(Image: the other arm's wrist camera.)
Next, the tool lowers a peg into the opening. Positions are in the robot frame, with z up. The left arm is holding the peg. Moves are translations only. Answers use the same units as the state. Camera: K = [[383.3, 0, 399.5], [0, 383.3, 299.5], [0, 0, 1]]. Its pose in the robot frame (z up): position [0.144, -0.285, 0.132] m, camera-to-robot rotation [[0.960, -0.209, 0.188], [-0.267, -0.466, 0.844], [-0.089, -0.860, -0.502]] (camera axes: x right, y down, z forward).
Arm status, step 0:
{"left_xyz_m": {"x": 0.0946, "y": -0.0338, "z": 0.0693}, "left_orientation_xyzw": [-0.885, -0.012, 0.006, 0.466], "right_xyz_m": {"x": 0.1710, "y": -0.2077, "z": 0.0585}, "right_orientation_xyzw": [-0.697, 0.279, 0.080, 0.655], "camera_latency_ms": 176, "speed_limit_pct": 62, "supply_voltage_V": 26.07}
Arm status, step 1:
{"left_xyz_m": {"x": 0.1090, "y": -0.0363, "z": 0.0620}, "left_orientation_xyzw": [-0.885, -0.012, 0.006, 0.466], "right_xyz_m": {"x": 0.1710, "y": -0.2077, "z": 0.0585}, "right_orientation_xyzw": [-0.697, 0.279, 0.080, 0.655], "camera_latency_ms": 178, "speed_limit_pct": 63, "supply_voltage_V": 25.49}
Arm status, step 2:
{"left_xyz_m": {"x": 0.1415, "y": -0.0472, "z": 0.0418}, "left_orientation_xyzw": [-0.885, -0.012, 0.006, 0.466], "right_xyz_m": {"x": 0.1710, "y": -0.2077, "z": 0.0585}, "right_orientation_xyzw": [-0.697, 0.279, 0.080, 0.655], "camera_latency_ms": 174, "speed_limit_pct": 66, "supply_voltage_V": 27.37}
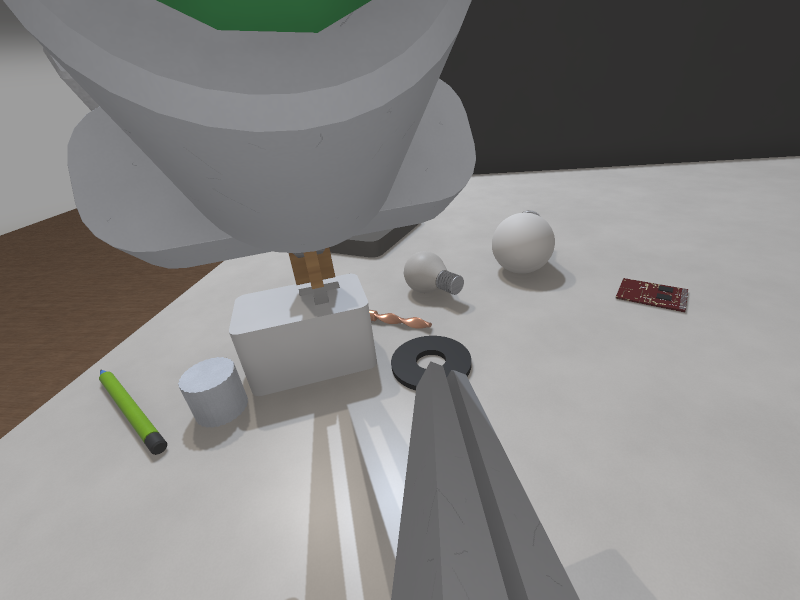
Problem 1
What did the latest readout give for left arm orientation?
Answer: [-0.885, -0.012, 0.006, 0.466]
